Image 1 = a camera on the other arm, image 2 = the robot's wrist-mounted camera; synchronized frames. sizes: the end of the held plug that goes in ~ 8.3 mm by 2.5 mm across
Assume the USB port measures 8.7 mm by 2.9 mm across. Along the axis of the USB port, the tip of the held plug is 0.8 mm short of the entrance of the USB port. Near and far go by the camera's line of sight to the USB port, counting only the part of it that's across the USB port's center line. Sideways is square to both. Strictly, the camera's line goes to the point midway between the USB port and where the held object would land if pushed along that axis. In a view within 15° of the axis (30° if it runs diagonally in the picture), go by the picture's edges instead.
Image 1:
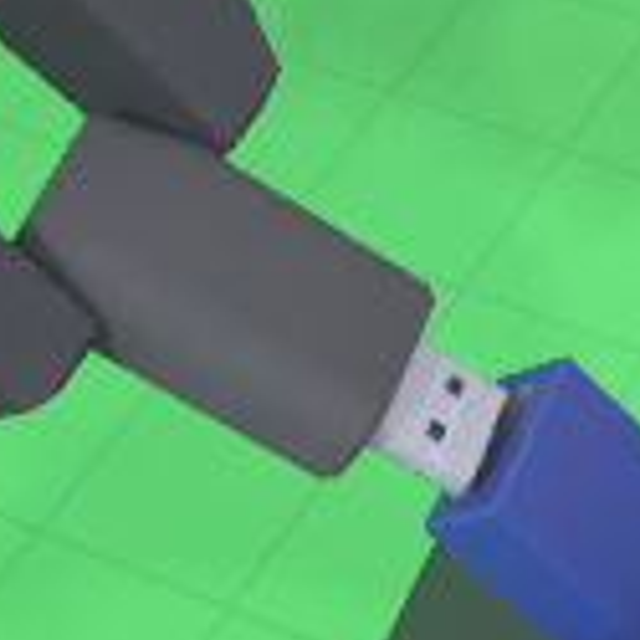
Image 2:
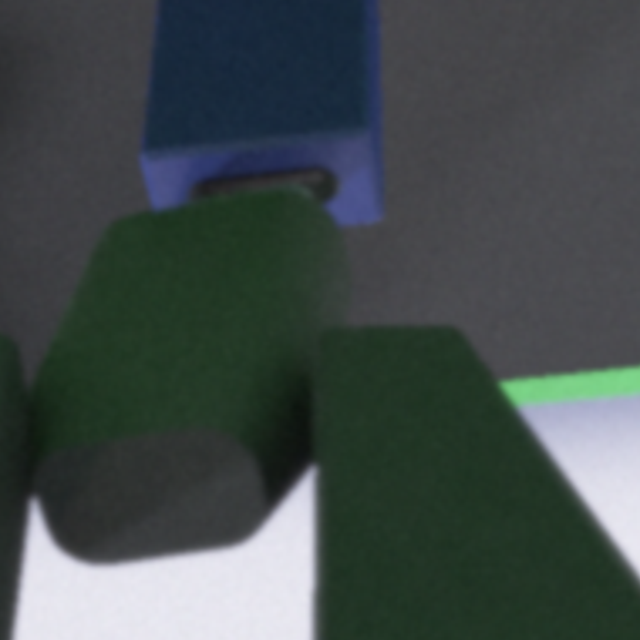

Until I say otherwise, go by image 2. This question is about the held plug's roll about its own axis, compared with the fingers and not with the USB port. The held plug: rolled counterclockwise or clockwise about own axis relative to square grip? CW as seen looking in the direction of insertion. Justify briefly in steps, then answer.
Across its tip, its midline runs from [171, 222] to [313, 198]
Square in the fingers, that would run from [169, 209] to [315, 212]
So it's rolled about 12° counterclockwise
=> counterclockwise
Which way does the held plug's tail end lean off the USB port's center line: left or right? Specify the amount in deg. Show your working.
Tip at [242, 210]
20 mm back along its center line: [183, 392]
If it were straight, that would be at [228, 482]
The difference has a component of 47.5 px left
At about 21.01 px/mm, that's 47.5 / 21.01 = 2.3 mm
Its tail end leans asin(2.3 / 20) = 7° that way, so its tip points right
=> left, 7°
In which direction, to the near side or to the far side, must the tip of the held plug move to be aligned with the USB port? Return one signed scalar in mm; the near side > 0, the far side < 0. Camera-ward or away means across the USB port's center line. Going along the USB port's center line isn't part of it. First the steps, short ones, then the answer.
Image 2: tip at [242, 210], USB port at [263, 191]
Image 1: tip at [483, 445], USB port at [494, 439]
Let g be the gap along the axis, d the offset away from image 2's camera, and s the offset to the right in image 2
s ≈ -1.1 mm
In image 2 it looks 1.1 mm out along the axis: 0.65 g + 0.76 d + 0.01 s = 1.1
In image 1 it looks 0.2 mm out along the axis: 0.91 g - 0.38 d + 0.16 s = 0.2
Solving: g = 0.8 mm, d = 0.8 mm
=> 0.8
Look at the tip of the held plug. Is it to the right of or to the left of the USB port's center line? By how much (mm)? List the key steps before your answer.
Tip at [242, 210], USB port at [263, 191]
Gap along the axis ≈ 0.8 mm
Pushed straight in, it lands at [242, 201]
Its miss has a component of 20.3 px left
Scale that way ≈ 17.99 px/mm
Offset = 20.3 / 17.99 = 1.1 mm
=> left, 1.1 mm
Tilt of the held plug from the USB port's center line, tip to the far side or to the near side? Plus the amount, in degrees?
far side, 15°
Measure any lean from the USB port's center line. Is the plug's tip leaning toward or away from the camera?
It's leaning away from the camera.
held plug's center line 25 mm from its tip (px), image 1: [109, 224]
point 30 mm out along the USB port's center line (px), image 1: [122, 94]
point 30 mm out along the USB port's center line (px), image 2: [245, 625]
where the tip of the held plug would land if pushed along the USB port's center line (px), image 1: [492, 453]
